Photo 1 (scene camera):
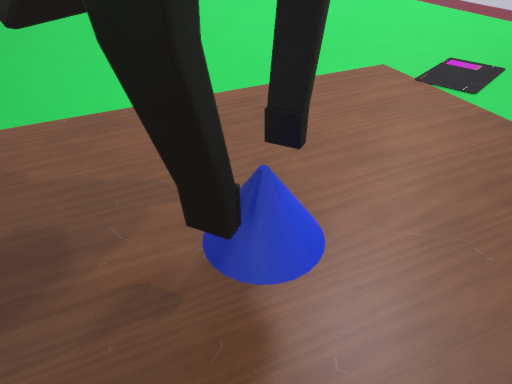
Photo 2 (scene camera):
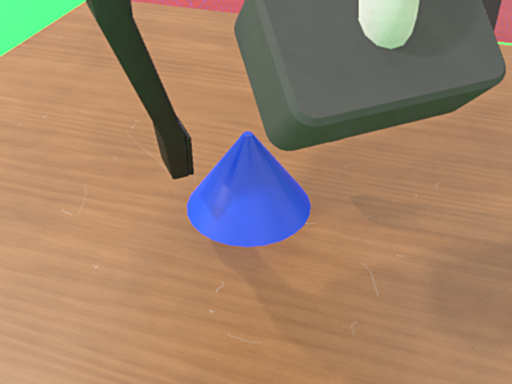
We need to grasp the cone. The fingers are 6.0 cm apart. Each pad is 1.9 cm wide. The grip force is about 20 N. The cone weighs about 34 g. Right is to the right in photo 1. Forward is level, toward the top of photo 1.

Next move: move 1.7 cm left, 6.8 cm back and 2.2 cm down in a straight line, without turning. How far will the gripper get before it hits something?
About 2.2 cm
